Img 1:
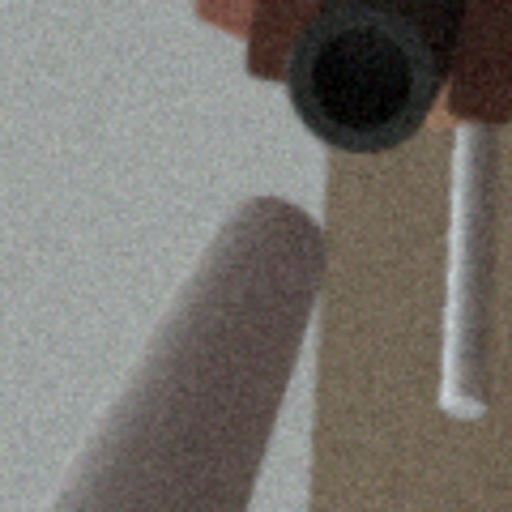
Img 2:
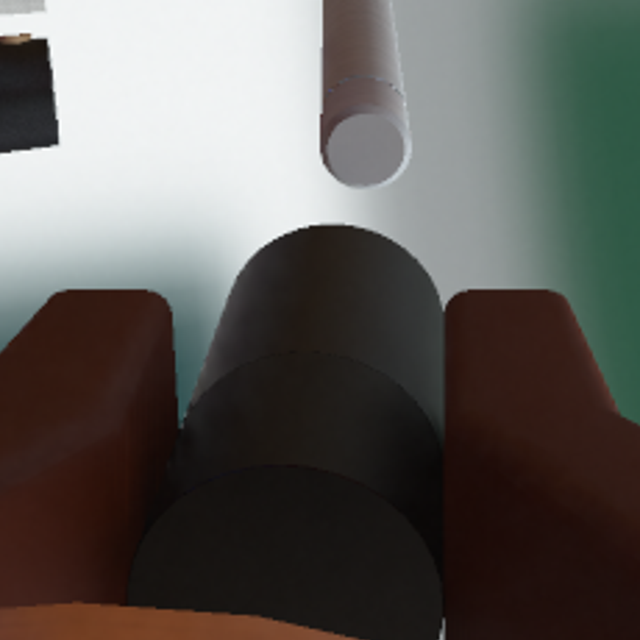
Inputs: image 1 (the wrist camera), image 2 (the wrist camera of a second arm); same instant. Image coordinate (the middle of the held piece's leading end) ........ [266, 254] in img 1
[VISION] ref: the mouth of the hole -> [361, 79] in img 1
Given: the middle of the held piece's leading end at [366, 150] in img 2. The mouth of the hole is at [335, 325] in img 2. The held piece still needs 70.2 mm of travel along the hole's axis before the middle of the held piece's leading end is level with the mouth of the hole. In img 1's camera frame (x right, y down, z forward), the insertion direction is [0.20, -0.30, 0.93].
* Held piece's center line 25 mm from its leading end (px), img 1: [240, 311]
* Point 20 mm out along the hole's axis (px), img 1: [338, 110]
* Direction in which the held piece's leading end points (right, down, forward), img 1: [0.12, -0.25, 0.96]
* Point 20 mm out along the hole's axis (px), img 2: [348, 248]
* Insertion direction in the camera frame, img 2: [0.00, 0.30, -0.95]
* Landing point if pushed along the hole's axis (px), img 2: [327, 370]
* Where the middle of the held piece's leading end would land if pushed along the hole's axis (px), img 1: [361, 114]
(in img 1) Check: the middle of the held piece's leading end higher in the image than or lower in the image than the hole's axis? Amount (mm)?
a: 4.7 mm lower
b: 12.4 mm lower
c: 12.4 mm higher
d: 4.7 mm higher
a
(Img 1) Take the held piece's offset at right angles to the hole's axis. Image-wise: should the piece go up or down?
Up
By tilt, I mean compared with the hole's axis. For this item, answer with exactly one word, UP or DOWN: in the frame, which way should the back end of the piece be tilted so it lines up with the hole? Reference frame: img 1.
DOWN
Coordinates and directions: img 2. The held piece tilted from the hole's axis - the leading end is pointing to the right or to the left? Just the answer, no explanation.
Right
